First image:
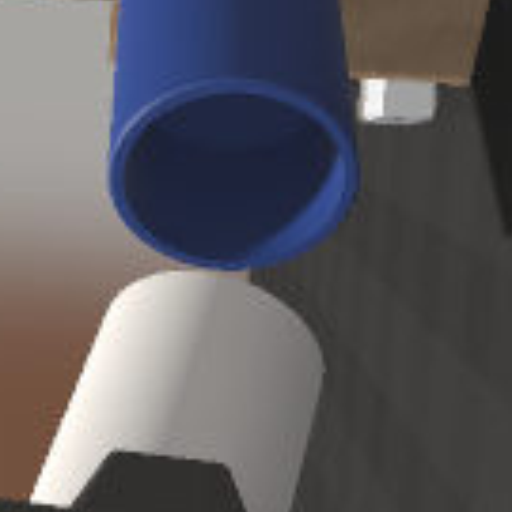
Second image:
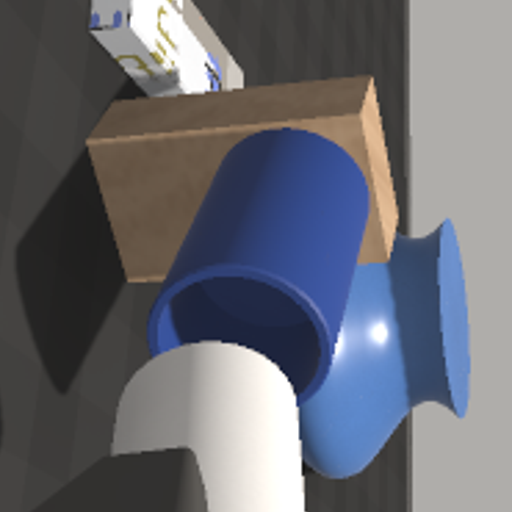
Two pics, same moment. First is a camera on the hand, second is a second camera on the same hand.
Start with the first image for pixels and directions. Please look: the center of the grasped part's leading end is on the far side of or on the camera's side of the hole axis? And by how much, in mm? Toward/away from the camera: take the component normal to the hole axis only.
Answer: far side, 4.5 mm
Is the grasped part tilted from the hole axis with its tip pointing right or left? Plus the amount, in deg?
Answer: right, 14°
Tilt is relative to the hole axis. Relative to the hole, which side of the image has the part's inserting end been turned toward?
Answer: Right
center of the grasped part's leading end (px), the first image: (211, 353)
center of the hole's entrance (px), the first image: (233, 181)
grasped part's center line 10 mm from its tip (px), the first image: (186, 430)
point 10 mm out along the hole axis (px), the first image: (234, 244)
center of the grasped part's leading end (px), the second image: (208, 417)
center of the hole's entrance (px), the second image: (238, 345)
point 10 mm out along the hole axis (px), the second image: (221, 392)
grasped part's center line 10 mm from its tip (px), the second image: (206, 471)
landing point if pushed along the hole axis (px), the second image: (245, 316)
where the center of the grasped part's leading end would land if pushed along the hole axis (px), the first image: (210, 214)
